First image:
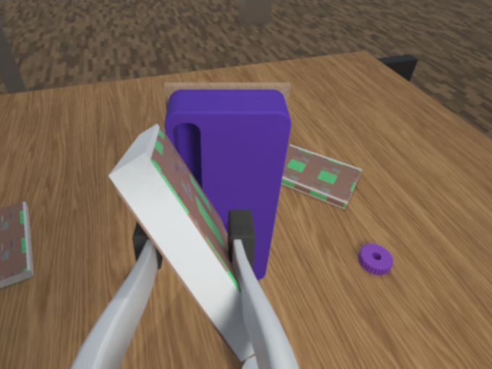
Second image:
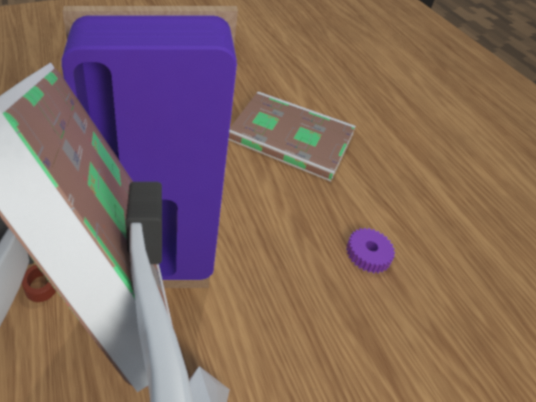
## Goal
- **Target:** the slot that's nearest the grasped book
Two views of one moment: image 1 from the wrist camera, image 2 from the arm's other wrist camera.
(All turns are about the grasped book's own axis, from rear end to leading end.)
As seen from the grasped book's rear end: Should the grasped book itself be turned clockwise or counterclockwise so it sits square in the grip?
clockwise

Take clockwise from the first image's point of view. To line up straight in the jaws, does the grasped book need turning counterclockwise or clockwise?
clockwise

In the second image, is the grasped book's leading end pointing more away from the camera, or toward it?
away

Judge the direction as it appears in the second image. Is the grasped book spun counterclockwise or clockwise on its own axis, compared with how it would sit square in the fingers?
counterclockwise

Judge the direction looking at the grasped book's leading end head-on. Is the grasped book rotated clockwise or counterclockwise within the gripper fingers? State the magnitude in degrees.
32° clockwise
